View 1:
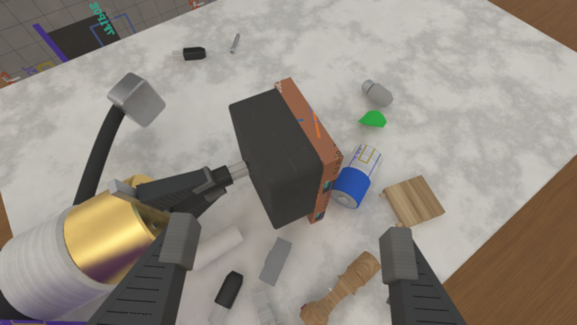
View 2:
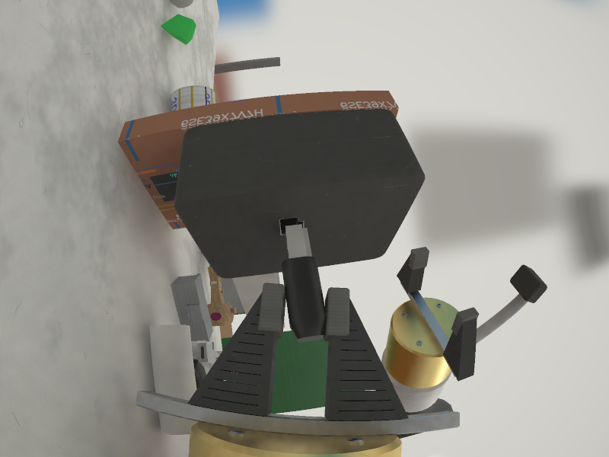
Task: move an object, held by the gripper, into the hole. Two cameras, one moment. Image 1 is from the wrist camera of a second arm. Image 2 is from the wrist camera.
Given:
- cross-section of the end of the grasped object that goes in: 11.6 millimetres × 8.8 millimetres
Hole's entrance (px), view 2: [289, 226]
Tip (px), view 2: [293, 231]
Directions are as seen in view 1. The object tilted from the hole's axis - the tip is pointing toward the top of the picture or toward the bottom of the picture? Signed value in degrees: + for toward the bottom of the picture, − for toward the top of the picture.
0
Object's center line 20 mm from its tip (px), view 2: [300, 276]
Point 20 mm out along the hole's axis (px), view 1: [226, 175]
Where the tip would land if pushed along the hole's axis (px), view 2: [292, 226]
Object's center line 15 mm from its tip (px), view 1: [229, 174]
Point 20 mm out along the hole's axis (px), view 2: [296, 270]
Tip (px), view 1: [246, 167]
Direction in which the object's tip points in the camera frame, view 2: [-0.15, -0.86, 0.49]
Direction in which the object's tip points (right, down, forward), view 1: [0.90, -0.38, 0.22]
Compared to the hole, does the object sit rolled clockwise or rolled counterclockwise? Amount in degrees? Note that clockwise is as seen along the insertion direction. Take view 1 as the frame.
0°
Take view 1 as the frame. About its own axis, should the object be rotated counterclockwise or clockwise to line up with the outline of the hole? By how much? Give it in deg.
0°
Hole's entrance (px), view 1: [248, 166]
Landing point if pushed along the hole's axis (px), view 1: [249, 166]
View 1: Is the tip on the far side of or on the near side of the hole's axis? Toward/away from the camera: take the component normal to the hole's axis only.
Near side
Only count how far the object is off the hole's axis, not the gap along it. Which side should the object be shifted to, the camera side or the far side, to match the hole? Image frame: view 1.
The far side, 2 mm.
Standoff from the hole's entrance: 2 mm
